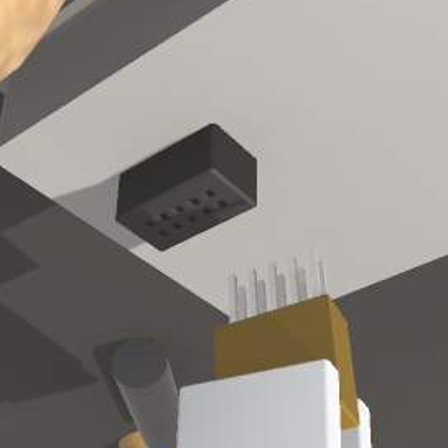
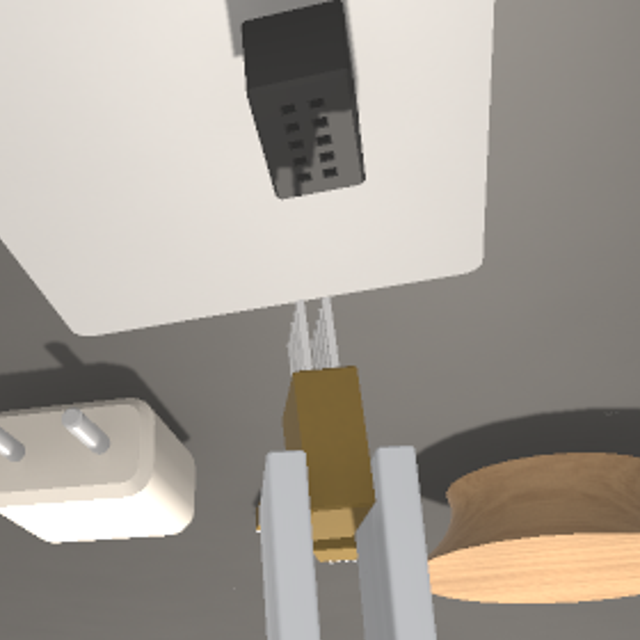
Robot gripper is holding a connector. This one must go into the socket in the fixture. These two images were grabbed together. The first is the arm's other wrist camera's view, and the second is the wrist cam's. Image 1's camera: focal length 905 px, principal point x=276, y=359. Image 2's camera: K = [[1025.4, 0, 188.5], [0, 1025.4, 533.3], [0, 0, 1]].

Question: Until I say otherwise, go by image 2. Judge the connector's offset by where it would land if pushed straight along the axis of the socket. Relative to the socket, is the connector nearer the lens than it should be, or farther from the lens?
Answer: Farther

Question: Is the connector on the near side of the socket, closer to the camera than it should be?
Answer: No

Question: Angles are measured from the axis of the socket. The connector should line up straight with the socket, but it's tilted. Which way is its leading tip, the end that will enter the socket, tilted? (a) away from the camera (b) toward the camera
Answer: b

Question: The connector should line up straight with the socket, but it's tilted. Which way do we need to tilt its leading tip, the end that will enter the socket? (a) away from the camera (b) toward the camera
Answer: a

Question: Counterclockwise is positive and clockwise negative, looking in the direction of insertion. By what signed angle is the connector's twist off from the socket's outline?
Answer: -13°

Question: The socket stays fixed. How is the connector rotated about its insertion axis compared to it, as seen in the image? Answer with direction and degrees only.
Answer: clockwise 13 degrees

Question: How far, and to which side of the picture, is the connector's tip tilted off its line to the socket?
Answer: 2° to the left

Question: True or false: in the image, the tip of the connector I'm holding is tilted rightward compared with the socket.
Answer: False

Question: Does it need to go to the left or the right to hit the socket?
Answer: right
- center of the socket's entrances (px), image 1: x=185, y=214
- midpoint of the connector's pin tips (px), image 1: x=276, y=270
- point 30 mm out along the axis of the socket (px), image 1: x=175, y=428
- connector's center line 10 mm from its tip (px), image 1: x=281, y=340
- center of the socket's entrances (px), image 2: x=310, y=143
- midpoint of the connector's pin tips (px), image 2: x=307, y=322
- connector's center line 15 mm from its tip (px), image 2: x=325, y=462
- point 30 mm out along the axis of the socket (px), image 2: x=339, y=440
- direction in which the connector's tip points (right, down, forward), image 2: [-0.10, -0.97, 0.22]
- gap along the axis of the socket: 12.0 mm
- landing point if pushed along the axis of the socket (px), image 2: x=297, y=220
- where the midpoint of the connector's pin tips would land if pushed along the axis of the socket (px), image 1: x=275, y=189
